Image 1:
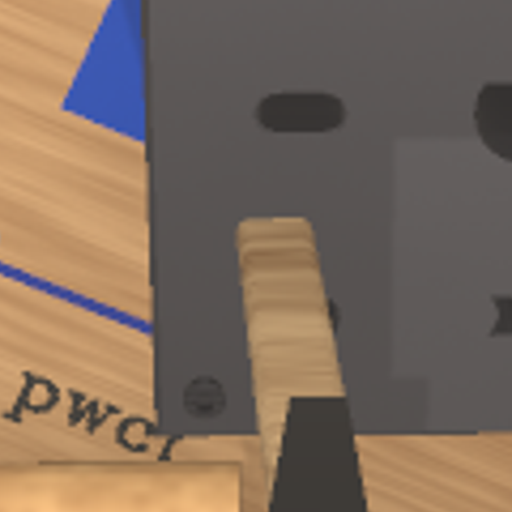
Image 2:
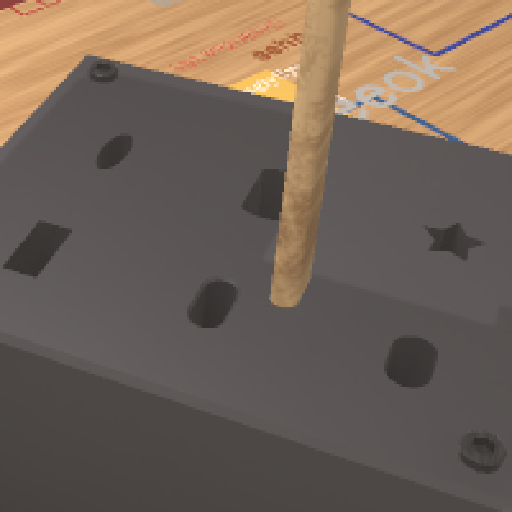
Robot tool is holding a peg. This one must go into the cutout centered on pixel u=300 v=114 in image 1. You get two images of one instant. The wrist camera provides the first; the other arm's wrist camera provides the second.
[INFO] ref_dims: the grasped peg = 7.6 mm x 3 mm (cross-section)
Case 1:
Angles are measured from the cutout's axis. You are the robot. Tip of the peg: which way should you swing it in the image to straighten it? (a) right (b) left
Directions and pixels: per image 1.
a

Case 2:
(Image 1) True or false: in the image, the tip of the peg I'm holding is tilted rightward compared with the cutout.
False

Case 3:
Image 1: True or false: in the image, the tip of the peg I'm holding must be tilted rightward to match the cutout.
True

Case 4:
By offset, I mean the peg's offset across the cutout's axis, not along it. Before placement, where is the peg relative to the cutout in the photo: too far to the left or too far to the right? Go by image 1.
It's too far to the left.

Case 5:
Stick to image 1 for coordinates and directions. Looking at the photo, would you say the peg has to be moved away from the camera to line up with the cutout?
No
